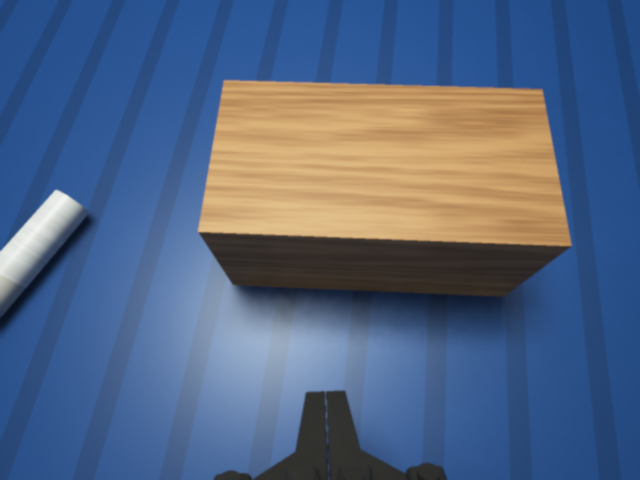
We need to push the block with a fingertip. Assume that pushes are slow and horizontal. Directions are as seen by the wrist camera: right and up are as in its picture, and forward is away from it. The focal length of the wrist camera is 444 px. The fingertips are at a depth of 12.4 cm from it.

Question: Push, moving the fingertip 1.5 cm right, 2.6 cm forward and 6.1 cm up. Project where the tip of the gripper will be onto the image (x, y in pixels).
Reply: [369, 202]

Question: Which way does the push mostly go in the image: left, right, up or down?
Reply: up

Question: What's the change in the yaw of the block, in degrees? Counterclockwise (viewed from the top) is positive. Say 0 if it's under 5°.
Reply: 0

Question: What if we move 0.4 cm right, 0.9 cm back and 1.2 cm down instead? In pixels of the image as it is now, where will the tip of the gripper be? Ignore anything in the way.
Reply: [342, 471]

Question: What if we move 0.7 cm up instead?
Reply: [326, 386]
